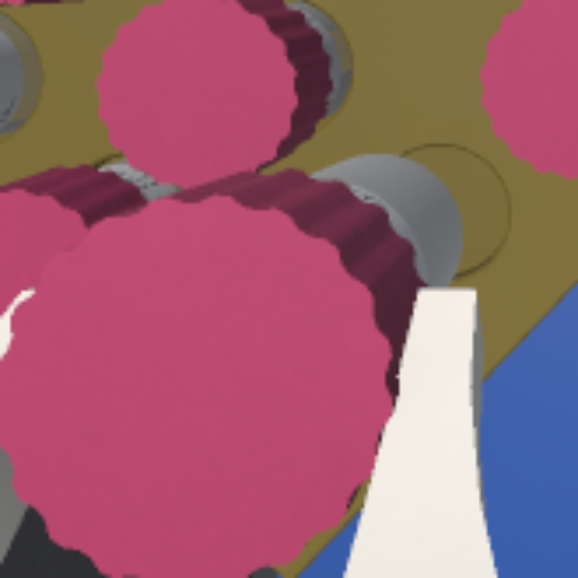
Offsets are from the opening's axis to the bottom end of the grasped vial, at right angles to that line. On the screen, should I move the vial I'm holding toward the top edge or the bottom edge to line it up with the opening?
bottom
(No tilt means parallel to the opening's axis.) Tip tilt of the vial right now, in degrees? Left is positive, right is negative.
+1.6°
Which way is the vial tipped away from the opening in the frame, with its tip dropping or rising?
dropping
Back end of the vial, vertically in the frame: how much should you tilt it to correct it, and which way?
4.8°, down
